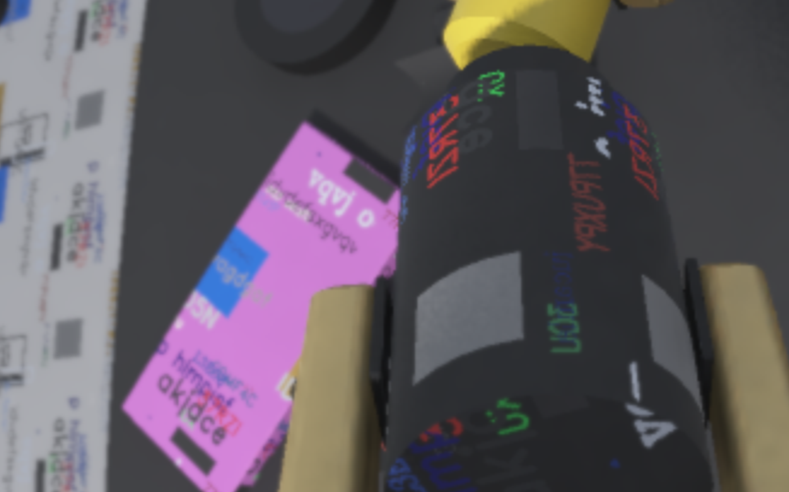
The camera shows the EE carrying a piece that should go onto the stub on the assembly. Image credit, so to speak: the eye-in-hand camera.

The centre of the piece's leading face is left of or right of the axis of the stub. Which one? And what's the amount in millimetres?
Right, 5 mm
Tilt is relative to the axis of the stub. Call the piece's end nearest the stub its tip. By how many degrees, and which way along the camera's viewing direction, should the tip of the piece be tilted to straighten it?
32.0° toward the camera
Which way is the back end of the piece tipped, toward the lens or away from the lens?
Toward the lens
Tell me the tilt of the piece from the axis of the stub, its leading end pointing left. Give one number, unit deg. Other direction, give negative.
12.8
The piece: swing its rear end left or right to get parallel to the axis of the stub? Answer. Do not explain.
Left
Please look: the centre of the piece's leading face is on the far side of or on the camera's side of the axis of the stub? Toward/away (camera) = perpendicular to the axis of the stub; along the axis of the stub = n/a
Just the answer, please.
Camera's side
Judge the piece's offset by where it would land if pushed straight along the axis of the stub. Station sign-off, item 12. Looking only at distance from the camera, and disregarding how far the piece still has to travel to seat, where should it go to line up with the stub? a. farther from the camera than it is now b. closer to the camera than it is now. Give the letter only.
a
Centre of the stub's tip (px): [508, 70]
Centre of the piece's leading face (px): [528, 120]
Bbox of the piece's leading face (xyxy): [436, 43, 619, 190]
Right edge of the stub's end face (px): [562, 90]
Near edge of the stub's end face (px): [516, 45]
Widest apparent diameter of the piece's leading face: 183 px
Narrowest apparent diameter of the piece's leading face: 146 px
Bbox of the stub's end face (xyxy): [453, 38, 563, 100]
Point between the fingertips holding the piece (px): [538, 303]
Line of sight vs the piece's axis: 35.8°
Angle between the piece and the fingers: 0.0°
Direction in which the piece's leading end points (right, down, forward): [-0.02, -0.78, 0.62]
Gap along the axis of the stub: 7 mm
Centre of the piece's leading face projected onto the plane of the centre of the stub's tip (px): [544, 73]
